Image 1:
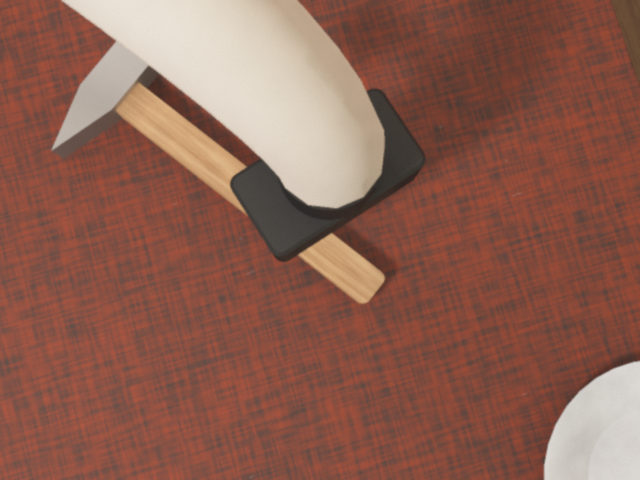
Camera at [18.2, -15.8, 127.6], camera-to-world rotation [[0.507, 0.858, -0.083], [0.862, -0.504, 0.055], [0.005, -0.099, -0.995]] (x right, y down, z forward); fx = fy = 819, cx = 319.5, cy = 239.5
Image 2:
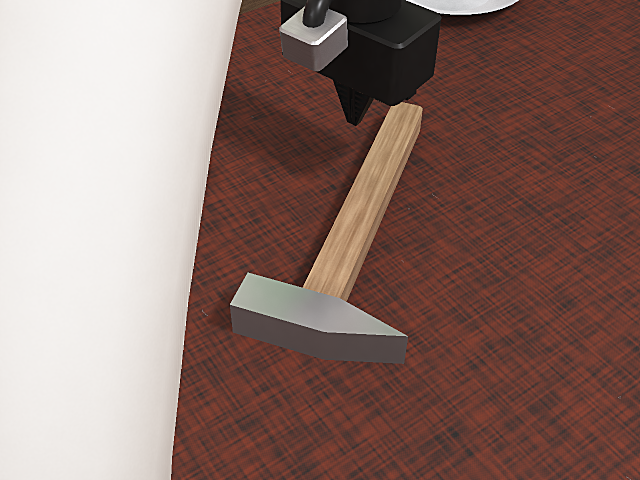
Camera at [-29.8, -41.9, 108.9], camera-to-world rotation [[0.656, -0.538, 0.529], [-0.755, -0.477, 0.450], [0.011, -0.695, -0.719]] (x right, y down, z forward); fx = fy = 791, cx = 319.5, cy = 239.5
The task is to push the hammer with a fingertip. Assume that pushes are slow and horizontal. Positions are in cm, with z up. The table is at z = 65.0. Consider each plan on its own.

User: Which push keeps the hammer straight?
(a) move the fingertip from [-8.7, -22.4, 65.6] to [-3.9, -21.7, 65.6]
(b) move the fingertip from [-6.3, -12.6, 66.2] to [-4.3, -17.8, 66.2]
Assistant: (b)

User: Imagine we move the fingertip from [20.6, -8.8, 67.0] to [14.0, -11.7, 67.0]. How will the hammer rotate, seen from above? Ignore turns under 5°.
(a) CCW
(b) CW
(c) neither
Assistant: c

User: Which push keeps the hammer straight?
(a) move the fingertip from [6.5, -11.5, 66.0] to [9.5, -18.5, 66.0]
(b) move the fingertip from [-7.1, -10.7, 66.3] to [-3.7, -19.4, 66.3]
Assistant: (b)

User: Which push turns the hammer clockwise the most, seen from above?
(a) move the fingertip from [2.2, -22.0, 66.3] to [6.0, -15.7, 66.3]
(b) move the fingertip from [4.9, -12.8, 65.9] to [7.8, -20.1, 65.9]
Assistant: (b)
